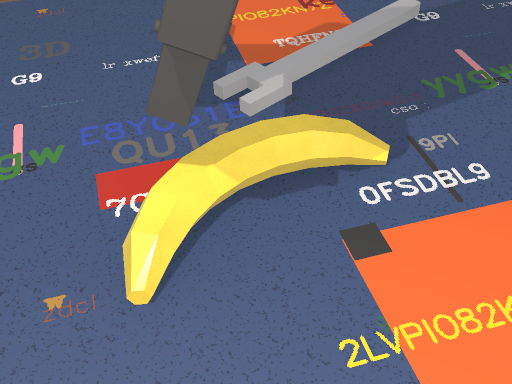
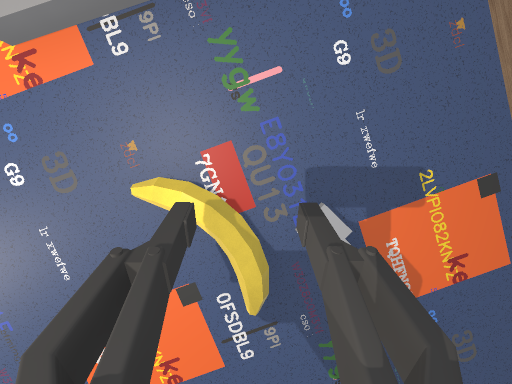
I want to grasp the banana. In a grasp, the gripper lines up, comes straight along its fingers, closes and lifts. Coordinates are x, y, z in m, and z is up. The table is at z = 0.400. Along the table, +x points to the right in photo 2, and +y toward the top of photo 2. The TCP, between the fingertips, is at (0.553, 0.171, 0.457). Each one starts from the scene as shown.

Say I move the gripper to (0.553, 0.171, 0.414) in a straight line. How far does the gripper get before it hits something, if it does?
About 0.029 m

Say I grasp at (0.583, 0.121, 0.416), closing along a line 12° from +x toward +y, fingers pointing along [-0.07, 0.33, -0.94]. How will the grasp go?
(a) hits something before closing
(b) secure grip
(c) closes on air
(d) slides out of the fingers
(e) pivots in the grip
a

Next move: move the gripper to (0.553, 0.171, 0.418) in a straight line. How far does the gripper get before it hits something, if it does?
About 0.029 m

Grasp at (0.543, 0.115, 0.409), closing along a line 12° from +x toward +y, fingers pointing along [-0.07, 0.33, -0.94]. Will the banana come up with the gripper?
Yes.

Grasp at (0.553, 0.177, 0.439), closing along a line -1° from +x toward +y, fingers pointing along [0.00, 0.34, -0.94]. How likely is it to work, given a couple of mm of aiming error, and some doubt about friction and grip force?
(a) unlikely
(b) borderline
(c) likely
a

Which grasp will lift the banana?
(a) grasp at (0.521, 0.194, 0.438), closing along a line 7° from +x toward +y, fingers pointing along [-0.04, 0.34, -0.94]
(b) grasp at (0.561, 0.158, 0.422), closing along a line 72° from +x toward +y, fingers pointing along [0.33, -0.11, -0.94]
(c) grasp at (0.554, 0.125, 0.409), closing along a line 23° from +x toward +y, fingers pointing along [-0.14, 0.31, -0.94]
(c)

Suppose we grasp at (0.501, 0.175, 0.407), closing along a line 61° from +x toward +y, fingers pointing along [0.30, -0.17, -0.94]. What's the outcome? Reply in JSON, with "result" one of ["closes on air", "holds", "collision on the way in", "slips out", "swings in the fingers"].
{"result": "holds"}

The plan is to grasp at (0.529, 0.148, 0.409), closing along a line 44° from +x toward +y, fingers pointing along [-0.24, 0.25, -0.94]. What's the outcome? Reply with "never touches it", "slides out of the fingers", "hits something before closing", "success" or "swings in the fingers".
success
